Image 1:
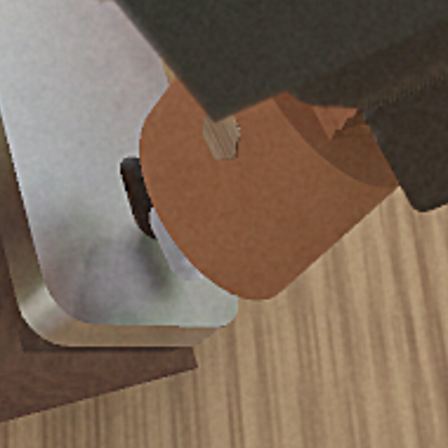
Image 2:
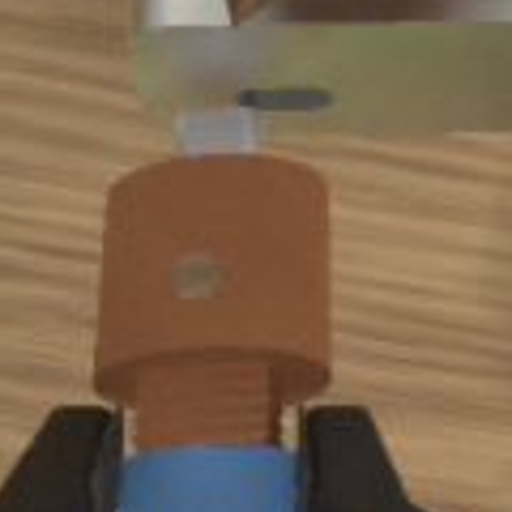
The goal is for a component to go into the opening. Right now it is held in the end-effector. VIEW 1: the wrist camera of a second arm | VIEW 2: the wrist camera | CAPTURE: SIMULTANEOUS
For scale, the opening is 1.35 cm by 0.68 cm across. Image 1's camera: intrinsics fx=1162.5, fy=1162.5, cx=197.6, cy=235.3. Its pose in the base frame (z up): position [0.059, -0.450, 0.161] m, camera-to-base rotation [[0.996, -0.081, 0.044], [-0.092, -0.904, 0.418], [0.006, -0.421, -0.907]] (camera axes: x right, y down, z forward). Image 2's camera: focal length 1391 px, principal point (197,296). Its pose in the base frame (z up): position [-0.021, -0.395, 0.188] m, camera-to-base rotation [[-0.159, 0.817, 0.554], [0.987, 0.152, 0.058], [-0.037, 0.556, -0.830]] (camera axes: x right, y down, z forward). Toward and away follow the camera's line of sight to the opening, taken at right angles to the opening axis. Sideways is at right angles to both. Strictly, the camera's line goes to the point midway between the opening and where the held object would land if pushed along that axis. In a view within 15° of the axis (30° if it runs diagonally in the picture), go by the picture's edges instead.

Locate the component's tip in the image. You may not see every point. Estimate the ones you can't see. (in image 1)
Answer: (175,243)
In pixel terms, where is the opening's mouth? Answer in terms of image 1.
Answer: (146,197)
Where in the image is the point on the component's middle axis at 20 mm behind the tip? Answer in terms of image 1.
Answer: (246,165)
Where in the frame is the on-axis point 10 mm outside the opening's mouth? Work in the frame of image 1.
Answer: (189,159)
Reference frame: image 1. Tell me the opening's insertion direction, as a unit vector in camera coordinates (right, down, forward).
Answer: [-0.60, 0.49, 0.63]
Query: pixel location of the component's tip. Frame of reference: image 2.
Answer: (218,119)
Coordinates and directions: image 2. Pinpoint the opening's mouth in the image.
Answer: (284,99)
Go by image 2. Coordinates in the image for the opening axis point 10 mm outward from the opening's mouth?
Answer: (285,168)
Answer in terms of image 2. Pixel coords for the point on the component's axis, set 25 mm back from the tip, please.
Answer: (214,280)
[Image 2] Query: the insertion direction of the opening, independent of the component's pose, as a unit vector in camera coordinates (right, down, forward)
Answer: [0.01, -0.95, 0.30]
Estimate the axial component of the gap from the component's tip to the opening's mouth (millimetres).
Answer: 2.8
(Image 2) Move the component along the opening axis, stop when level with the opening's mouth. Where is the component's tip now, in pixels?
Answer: (219,100)
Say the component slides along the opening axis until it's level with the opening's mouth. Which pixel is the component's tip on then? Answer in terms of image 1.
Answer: (163,253)
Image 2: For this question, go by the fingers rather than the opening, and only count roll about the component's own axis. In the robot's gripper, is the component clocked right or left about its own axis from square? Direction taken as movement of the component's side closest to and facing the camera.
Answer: Left
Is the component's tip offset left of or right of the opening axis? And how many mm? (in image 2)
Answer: 8.8 mm left
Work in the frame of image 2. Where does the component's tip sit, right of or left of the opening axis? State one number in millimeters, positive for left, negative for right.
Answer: 8.8
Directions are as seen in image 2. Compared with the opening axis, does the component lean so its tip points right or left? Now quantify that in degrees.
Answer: 1° right
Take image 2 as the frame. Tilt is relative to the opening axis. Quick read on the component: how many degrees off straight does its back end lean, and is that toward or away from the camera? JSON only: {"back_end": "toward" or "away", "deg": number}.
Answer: {"back_end": "toward", "deg": 12}
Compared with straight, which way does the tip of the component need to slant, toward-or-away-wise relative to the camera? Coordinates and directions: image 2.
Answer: Toward the camera
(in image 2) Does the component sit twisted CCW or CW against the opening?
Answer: It sits twisted 10° CCW.
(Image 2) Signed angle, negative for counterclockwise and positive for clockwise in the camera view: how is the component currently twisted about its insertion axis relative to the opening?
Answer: -10°
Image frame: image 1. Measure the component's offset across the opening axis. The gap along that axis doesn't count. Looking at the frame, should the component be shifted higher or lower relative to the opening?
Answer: Higher
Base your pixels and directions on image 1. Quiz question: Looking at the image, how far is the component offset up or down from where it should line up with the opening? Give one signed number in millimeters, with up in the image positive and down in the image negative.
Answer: -7.3 mm
